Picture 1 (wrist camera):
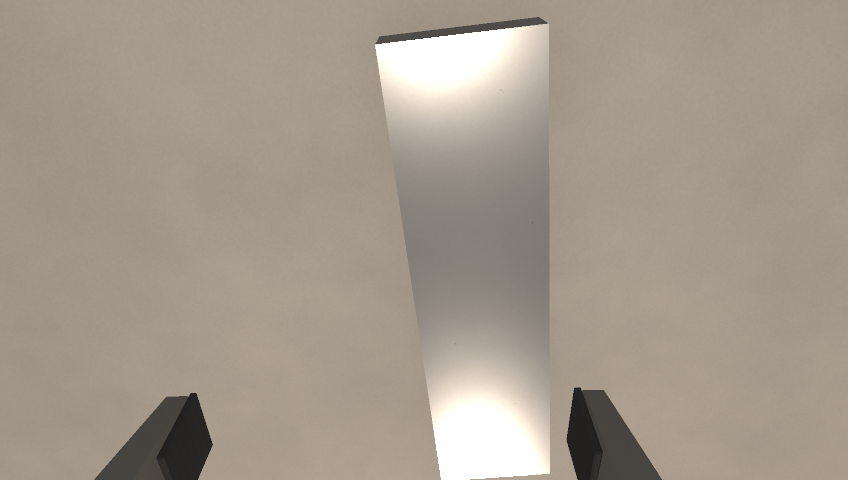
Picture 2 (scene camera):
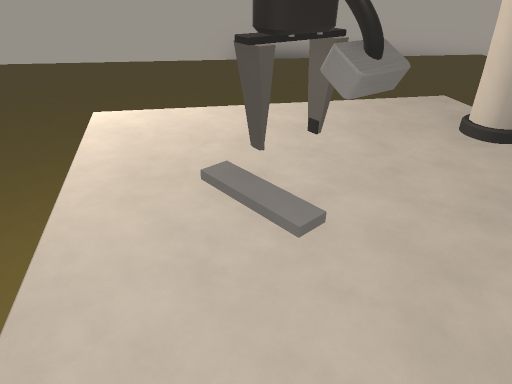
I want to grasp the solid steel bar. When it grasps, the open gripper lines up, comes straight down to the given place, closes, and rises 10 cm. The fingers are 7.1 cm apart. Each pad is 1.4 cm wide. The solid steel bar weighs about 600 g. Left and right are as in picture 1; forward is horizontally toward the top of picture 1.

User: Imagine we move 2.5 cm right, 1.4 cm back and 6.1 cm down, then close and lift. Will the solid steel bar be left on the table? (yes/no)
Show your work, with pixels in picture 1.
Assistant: Open fingertips: [367, 299] and [599, 295]
Their height above the table: 0.8 cm
Way in: clear.
The fingers overlap it by 0.5 cm from their tips.
Width at the pads: 4.0 cm
Once gripped, the pads press on it about 5° from head-on.
Weight: about 600 g
Center of mass: [480, 295], 0.0 cm horizontally from the middle of where it's gripped
The pads can hold that.
Answer: no

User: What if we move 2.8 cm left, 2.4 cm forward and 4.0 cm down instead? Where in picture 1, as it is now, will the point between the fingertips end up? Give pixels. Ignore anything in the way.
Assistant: [277, 215]

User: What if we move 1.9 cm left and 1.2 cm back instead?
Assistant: [297, 456]

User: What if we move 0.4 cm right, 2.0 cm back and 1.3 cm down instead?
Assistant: [410, 434]

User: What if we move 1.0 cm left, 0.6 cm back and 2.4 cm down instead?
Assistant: [352, 358]

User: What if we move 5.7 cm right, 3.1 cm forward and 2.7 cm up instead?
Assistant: [831, 408]
